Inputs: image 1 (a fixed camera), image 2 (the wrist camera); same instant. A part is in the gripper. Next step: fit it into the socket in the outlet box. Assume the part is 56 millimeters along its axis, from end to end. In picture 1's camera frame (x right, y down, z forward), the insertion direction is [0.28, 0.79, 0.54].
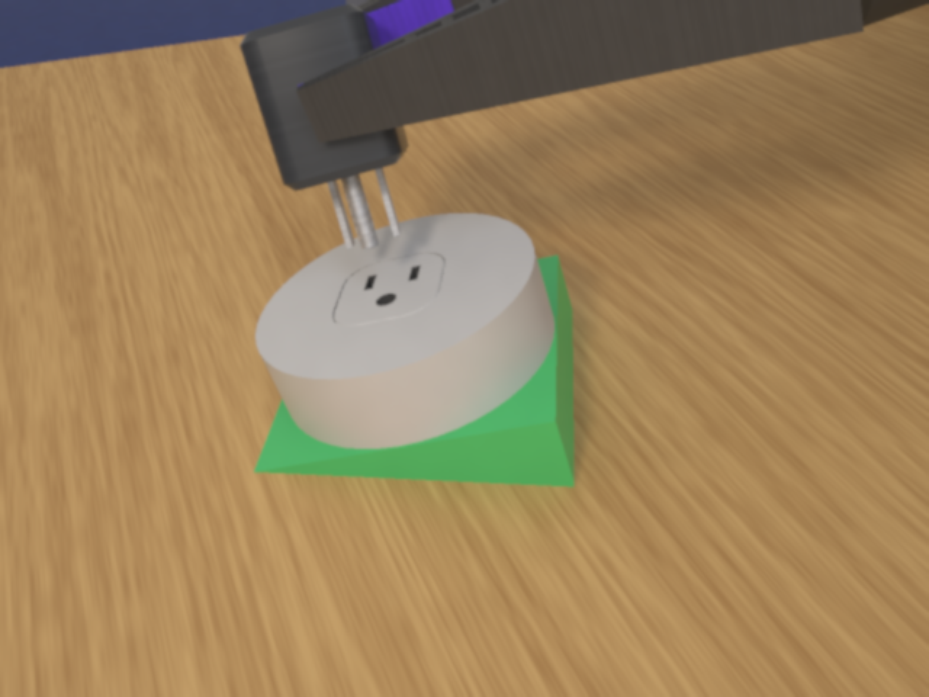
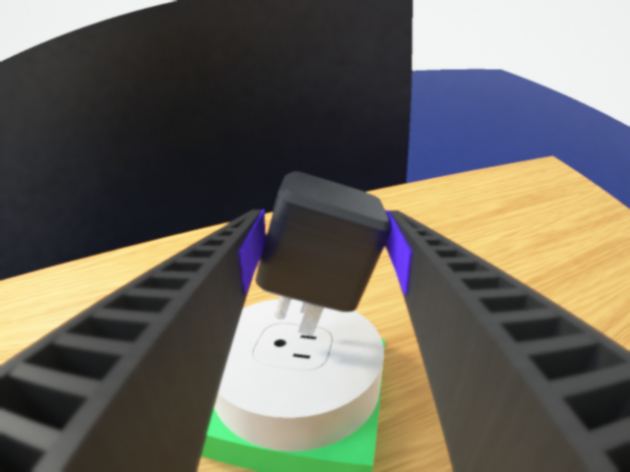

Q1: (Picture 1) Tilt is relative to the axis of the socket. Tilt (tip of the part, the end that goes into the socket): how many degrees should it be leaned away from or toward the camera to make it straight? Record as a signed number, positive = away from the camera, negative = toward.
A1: 18°
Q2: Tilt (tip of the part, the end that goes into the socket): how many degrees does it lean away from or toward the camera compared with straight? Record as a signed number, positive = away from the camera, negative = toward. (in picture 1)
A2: -18°
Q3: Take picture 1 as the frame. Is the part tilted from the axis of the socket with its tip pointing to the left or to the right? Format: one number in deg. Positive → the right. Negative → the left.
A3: -5
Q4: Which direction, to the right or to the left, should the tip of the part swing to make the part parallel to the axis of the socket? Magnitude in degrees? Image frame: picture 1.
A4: Right, 5°
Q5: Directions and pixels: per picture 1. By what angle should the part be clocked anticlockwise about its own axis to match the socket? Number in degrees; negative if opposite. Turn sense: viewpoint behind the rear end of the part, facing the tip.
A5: -10
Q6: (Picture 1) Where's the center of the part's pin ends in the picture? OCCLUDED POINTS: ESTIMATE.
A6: [372, 244]
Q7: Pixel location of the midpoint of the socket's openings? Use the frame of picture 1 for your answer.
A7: [389, 287]
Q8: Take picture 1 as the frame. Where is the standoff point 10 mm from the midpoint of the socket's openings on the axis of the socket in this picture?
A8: [377, 255]
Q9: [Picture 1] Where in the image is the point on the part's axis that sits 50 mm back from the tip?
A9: [315, 48]
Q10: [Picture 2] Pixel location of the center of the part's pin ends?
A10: [293, 320]
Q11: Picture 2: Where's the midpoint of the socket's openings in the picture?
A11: [293, 344]
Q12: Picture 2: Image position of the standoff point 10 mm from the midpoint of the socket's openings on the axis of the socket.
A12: [291, 326]
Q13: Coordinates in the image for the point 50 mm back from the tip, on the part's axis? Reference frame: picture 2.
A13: [332, 210]
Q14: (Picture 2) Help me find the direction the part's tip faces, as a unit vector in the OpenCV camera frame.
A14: [-0.30, 0.86, 0.40]
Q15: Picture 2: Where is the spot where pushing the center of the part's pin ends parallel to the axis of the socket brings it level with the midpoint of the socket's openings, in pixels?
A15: [295, 344]
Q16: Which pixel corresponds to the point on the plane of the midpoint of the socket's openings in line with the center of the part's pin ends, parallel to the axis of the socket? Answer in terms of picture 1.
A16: [389, 286]
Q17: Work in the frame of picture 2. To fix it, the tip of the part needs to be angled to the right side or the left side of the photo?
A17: It needs to be angled to the right side.
